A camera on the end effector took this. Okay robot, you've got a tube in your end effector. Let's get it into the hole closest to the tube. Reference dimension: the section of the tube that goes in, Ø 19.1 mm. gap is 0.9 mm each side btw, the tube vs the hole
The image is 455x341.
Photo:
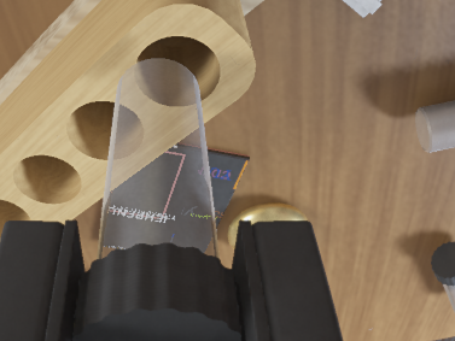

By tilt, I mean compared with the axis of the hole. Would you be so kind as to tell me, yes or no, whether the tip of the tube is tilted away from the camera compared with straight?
Yes
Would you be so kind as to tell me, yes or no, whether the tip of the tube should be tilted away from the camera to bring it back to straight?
No
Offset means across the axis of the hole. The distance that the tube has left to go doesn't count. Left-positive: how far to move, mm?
-5 mm
